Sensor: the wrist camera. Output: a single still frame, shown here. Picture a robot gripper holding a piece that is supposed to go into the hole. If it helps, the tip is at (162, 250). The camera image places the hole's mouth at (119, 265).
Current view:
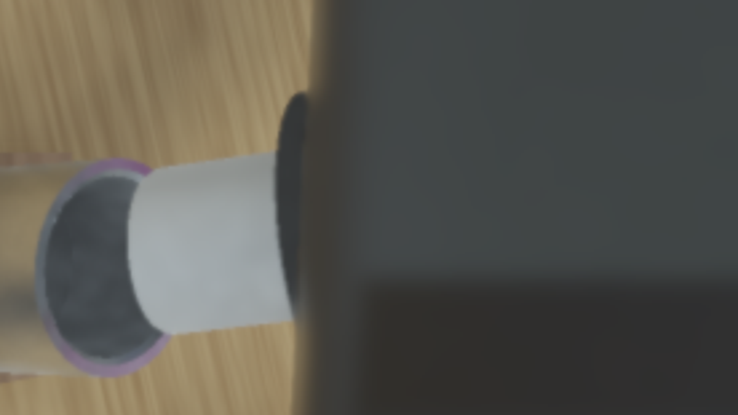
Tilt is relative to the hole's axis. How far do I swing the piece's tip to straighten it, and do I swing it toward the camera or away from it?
20°, away from the camera

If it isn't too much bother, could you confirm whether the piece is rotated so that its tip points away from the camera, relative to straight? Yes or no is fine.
No

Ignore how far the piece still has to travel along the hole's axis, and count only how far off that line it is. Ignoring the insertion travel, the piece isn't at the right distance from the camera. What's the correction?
Bring it closer to the camera.

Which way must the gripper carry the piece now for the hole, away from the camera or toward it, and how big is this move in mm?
Toward the camera, 1.9 mm.

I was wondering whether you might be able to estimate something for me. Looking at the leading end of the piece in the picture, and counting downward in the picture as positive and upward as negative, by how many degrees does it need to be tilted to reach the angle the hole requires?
-6°
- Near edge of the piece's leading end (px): (128, 247)
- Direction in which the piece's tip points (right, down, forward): [-0.97, 0.16, 0.19]
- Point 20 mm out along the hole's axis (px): (239, 263)
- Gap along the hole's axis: 5.6 mm
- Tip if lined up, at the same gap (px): (150, 265)
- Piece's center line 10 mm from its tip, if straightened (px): (222, 249)
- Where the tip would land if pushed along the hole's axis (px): (130, 251)
